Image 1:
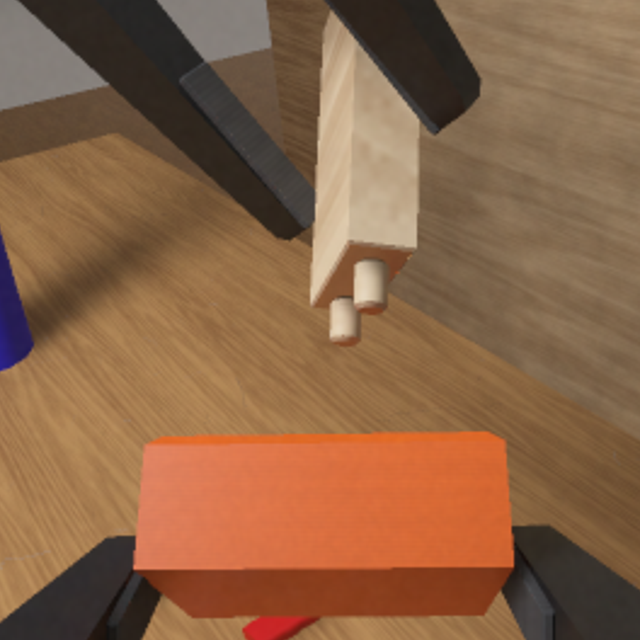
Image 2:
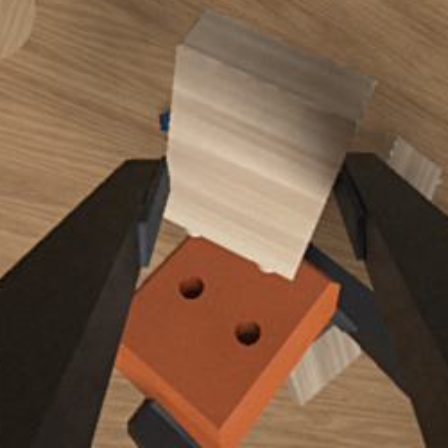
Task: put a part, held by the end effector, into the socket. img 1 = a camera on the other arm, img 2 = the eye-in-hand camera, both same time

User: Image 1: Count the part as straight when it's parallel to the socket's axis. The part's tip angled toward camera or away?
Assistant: away

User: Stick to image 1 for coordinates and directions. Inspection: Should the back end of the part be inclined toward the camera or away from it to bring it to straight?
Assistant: The back end should be inclined 8° away from the camera.

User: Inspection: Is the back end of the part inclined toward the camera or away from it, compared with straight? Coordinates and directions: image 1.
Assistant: The back end is inclined 8° toward the camera.

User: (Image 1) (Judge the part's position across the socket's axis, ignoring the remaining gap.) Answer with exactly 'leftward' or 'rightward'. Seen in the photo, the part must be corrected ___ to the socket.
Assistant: leftward

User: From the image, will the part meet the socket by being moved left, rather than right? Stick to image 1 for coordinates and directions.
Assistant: Yes

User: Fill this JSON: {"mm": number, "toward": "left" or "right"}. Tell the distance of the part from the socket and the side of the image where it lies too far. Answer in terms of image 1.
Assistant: {"mm": 5, "toward": "right"}

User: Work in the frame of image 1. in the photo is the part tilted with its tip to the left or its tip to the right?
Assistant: left

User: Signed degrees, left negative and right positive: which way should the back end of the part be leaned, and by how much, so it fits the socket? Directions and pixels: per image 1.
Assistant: -2°

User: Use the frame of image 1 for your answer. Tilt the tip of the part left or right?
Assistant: Right
